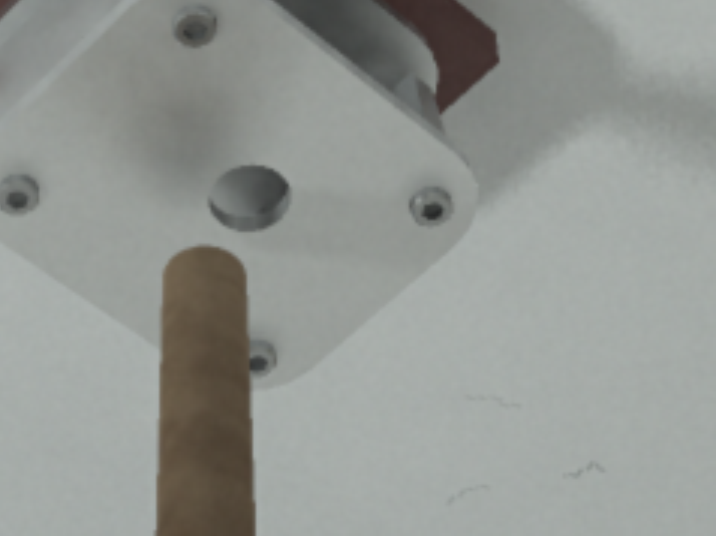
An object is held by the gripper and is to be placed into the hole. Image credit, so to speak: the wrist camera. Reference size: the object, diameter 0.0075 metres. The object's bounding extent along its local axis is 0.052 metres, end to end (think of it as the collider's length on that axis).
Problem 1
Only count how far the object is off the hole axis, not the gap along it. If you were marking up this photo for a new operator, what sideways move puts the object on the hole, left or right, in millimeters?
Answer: Right, 5.0 mm
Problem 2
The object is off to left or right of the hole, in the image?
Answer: Left
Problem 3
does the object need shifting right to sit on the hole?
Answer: yes
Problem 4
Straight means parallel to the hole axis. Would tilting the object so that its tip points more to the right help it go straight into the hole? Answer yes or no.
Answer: no
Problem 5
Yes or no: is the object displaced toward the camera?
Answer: No
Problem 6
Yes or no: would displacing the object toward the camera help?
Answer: Yes
